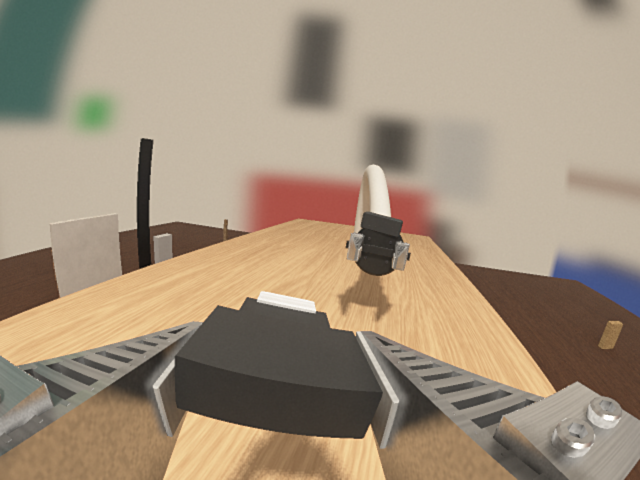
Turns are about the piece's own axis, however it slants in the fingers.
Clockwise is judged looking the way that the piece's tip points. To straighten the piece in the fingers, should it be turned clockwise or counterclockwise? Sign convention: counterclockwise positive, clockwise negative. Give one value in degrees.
9
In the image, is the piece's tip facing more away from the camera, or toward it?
away
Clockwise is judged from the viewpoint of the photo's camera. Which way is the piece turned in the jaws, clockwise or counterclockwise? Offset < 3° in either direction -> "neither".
clockwise
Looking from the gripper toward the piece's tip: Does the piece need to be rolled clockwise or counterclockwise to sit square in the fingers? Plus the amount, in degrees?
9° counterclockwise
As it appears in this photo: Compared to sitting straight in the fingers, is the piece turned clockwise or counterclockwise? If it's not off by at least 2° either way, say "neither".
clockwise
